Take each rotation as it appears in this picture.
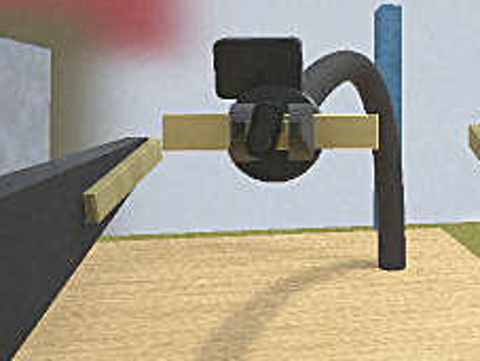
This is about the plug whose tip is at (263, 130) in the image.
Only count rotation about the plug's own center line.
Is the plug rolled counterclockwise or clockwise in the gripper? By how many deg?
12° clockwise
